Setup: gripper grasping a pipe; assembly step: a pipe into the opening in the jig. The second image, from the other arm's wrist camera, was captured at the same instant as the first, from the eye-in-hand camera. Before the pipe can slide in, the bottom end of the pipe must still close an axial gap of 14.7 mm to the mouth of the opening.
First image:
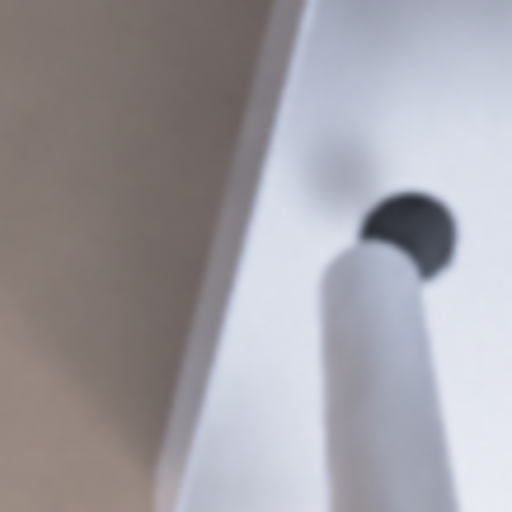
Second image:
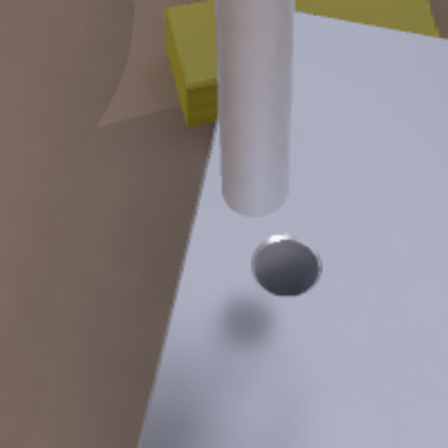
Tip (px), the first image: [369, 291]
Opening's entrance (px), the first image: [408, 241]
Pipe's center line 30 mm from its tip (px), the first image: [387, 457]
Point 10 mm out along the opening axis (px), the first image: [420, 282]
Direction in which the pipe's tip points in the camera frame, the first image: [0.02, -0.52, 0.85]
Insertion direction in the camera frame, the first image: [-0.02, -0.52, 0.85]
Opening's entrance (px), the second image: [286, 265]
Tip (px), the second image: [255, 188]
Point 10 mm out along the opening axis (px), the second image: [291, 218]
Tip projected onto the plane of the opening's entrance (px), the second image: [250, 259]
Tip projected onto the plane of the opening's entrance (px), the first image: [355, 230]
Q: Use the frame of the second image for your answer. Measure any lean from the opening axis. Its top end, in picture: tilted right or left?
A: left
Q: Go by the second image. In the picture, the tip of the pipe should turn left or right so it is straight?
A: left
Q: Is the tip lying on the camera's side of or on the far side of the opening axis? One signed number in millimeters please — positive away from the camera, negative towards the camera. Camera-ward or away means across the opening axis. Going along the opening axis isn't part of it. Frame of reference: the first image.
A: -2
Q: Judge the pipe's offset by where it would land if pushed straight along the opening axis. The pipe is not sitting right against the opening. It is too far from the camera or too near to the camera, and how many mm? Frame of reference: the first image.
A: Too near to the camera, by 2 mm.
